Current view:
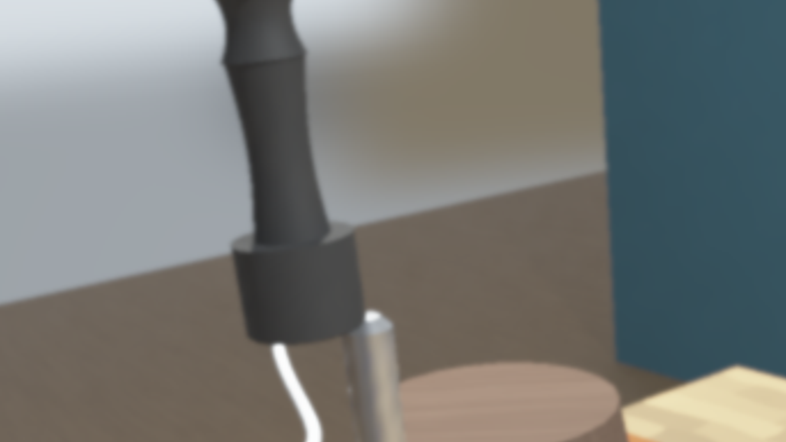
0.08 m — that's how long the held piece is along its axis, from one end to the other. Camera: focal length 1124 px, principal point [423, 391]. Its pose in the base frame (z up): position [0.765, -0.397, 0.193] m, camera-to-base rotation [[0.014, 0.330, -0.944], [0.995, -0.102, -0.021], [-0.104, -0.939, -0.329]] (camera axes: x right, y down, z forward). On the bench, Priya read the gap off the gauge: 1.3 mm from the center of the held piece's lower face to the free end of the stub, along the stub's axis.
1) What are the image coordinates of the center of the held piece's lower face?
[306, 326]
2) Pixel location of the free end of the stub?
[365, 317]
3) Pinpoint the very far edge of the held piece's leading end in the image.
[306, 310]
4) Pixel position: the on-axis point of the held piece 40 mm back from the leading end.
[263, 52]
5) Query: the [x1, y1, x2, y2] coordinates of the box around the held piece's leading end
[246, 308, 366, 346]
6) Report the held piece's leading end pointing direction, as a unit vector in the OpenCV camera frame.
[0.11, 0.93, 0.35]
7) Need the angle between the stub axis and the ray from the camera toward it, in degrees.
75°
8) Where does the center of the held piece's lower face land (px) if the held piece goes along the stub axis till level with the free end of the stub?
[307, 334]
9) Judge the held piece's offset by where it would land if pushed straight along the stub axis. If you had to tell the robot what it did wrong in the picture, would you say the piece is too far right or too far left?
I'd say it's too far left.
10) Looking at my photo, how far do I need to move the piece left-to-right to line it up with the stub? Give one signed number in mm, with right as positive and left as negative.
+9.1 mm
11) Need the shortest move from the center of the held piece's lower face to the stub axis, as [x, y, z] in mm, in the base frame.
[-6.9, 8.5, 0.0]
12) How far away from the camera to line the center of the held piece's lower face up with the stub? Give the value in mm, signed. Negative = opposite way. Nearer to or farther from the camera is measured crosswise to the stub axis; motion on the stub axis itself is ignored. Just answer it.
6.0
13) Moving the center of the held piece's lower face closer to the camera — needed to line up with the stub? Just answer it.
no
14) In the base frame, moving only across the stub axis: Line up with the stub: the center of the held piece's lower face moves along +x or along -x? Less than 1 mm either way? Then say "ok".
-x
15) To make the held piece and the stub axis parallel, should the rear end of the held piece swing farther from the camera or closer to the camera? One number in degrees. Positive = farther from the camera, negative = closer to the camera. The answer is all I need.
1
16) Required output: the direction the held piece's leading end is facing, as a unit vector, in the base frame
[-0.02, 0.01, -1.00]
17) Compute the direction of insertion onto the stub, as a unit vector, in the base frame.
[0.00, 0.00, -1.00]
